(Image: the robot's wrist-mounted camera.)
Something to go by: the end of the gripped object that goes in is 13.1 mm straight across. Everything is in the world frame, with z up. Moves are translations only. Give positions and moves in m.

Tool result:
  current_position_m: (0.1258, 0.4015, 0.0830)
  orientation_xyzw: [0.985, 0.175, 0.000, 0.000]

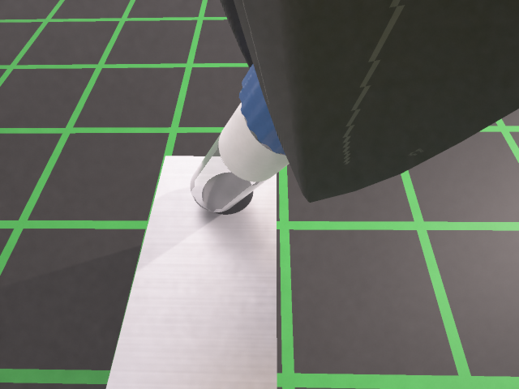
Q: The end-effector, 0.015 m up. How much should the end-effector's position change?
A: (0.0000, 0.0000, 0.0150)
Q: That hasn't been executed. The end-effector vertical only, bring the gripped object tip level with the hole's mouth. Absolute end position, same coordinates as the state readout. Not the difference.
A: (0.1258, 0.4015, 0.0799)
